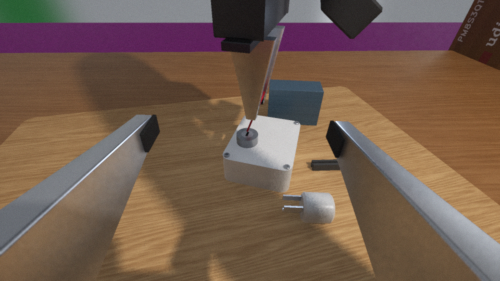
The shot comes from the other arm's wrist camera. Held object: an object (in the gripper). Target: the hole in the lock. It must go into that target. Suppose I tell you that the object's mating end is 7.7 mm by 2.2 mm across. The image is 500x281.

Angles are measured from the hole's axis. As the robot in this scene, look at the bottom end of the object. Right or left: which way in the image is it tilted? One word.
left
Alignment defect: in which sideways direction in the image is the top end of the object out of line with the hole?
Right
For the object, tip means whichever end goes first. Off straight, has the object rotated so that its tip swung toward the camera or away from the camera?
Away from the camera
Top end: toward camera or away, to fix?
away
